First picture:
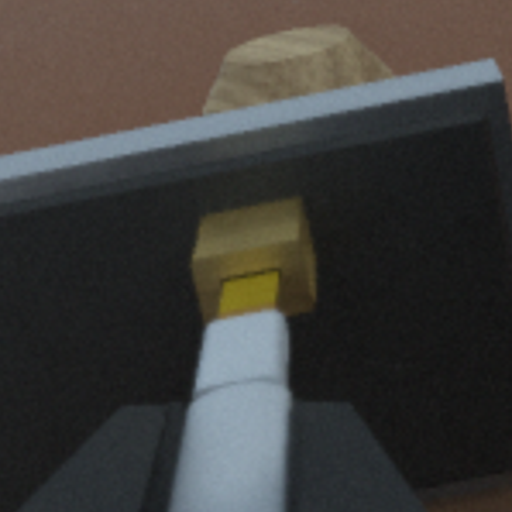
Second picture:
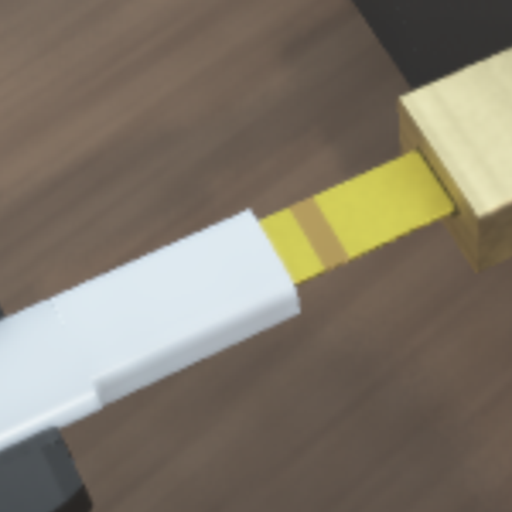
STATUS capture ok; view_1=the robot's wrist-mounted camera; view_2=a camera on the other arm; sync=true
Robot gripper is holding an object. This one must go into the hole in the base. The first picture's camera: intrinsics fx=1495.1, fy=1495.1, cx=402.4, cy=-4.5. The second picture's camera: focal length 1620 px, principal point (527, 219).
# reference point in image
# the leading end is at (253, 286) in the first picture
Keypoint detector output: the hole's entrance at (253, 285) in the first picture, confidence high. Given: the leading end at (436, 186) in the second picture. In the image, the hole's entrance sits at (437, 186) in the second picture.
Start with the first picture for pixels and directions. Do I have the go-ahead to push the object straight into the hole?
Yes. It's lined up and straight, so guide it straight in.
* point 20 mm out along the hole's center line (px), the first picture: (243, 365)
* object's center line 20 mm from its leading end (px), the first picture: (243, 365)
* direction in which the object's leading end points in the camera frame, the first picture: [-0.05, -0.19, 0.98]
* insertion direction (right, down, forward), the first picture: [-0.05, -0.19, 0.98]
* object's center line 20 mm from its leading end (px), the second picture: (185, 302)
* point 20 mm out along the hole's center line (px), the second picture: (187, 301)
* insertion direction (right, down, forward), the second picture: [0.86, -0.41, 0.29]
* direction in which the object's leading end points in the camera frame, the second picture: [0.86, -0.41, 0.30]
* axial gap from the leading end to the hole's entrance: 0.02 cm
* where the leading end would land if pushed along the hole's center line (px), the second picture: (437, 186)
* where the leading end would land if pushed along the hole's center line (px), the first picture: (253, 285)
